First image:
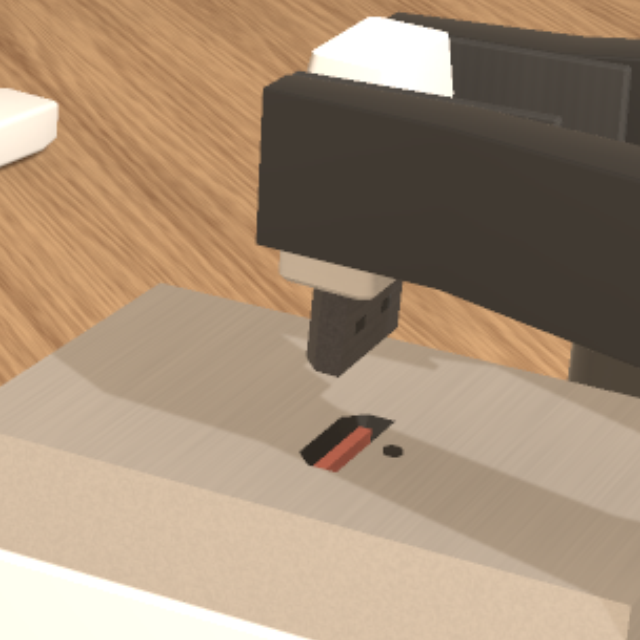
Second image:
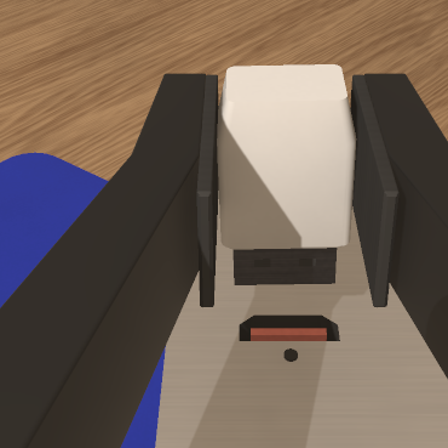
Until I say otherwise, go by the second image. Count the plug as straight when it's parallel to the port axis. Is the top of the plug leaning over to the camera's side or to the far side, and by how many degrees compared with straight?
To the camera's side, 2.0 degrees.
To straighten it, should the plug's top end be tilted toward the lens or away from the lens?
Away from the lens, 2.0 degrees.
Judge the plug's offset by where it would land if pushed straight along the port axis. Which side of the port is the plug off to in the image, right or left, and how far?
Left, 1 mm
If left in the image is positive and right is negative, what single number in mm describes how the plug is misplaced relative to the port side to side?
+1 mm
